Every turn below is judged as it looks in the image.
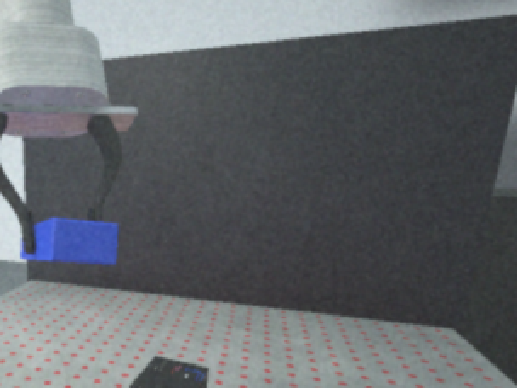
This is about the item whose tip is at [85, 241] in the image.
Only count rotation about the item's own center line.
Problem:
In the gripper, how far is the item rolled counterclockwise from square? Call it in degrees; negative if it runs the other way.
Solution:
-7.6
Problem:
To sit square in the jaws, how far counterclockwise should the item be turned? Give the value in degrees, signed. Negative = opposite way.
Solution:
+7.6
